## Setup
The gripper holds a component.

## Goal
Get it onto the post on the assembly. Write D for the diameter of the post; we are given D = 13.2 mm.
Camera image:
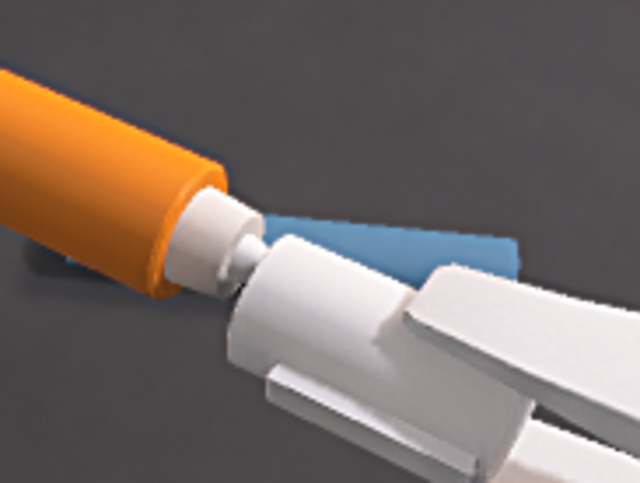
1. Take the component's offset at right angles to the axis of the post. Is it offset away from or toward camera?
Toward

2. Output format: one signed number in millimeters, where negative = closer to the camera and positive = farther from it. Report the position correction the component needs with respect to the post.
6

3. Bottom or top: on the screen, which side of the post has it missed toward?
bottom
